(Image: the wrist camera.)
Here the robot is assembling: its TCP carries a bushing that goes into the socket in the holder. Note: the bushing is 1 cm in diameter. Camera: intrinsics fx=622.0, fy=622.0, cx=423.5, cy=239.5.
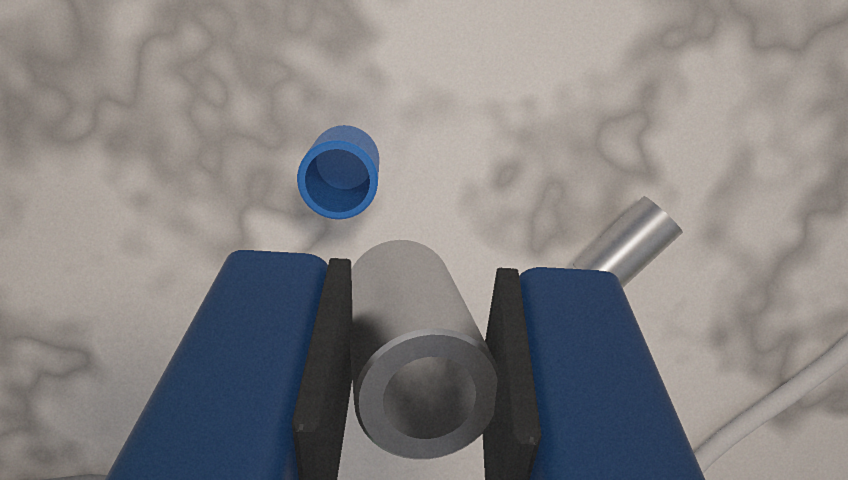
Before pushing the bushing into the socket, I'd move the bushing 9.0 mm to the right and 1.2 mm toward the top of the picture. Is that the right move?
No. That move goes the wrong way. Tilt the bushing's rear end 5 degrees to the left, pivoting on its tip. Shift the bushing 9.0 mm to the left and 1.2 mm toward the top of the picture. Then guide it straight in.
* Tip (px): (399, 289)
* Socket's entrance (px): (337, 181)
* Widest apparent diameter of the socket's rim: 65 px
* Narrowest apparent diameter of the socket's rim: 62 px
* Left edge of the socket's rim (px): (305, 181)
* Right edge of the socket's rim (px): (369, 180)
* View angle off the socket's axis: 13 degrees
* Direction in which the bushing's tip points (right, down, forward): [-0.15, -0.31, 0.94]
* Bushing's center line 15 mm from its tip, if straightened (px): (402, 369)
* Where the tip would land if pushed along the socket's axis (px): (394, 188)
